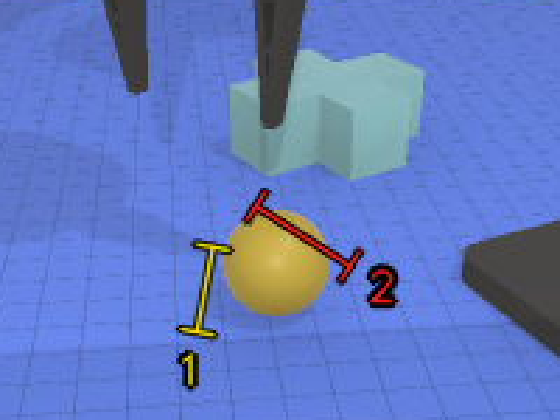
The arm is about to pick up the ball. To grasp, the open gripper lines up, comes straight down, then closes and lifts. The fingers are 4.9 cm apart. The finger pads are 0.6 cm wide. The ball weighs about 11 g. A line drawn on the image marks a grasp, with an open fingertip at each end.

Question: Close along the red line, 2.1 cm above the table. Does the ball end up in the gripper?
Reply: No.
